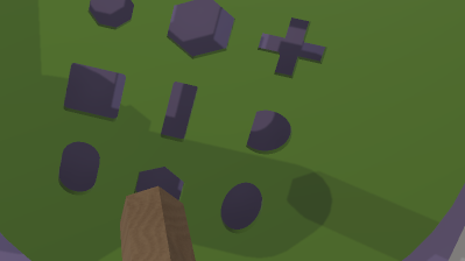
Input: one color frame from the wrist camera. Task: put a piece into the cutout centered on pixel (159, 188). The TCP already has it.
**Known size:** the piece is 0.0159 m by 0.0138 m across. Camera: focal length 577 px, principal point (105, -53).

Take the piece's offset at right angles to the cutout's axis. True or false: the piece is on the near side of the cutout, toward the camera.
True
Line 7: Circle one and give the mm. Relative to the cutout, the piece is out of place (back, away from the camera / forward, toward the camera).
Forward, toward the camera, 24.8 mm
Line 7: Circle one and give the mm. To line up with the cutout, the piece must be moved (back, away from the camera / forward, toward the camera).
Back, away from the camera, 24.8 mm
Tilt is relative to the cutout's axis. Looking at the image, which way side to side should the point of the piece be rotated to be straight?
Right
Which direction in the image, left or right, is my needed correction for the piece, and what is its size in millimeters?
Right, 1.8 mm
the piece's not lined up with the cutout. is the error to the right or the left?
to the left
